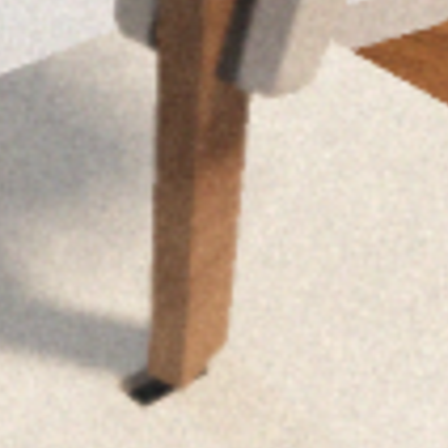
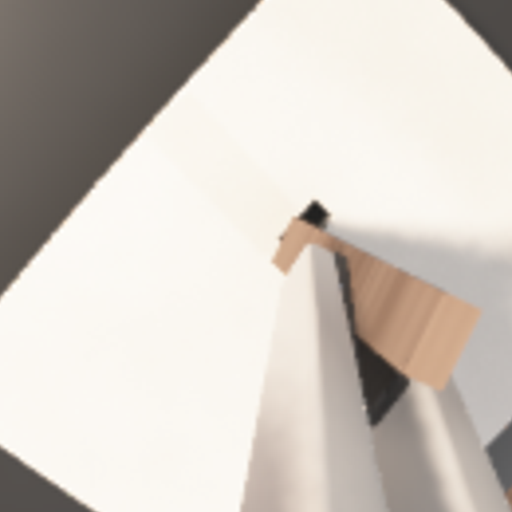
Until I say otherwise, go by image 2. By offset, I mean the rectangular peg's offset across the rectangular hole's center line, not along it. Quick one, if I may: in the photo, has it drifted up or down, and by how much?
Down, 3 mm

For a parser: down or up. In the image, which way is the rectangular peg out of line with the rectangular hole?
down

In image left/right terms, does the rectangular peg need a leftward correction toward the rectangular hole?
No

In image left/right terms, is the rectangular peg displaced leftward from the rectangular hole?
Yes

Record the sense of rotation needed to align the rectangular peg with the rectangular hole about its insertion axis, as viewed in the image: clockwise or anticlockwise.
clockwise

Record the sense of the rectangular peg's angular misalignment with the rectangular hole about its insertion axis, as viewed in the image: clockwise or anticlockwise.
anticlockwise

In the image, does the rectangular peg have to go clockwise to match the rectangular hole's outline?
Yes.

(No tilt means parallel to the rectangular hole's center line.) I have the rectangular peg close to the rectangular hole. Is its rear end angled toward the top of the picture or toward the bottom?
Top
